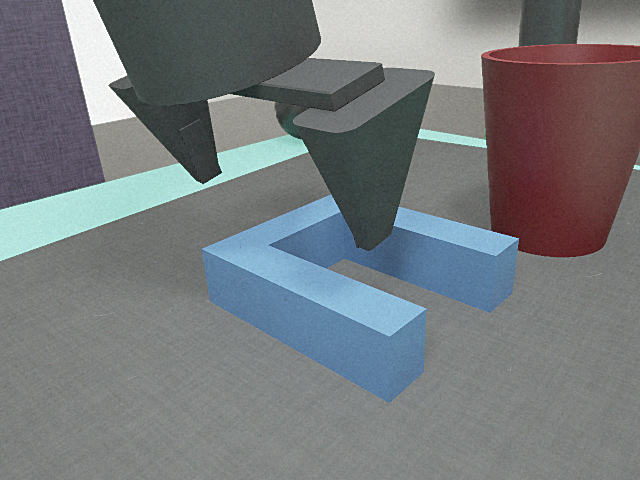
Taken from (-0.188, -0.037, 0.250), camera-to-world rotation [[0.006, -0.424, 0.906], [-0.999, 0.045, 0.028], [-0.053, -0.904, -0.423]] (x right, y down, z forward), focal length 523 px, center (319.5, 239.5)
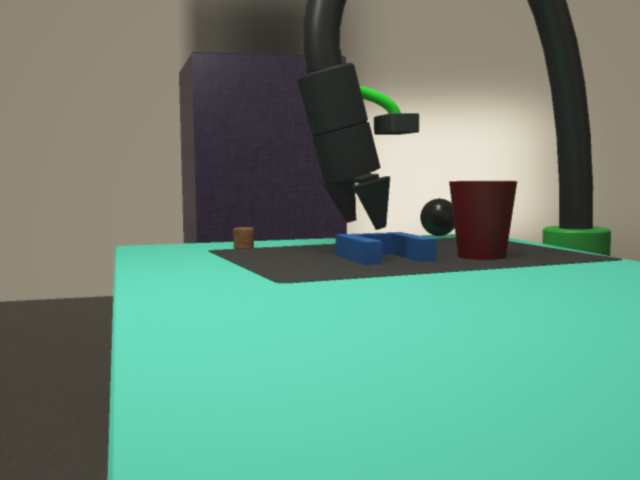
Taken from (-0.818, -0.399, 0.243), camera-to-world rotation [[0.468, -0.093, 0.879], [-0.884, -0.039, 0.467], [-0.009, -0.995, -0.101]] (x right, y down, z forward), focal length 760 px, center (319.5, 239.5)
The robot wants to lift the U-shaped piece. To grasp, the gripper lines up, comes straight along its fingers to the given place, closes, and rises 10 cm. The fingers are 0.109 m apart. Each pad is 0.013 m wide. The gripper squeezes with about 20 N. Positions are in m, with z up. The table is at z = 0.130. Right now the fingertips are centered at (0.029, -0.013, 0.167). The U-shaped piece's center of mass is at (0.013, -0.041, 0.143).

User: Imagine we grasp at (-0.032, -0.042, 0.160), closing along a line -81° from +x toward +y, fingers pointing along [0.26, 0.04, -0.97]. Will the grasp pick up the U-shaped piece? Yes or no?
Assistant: No
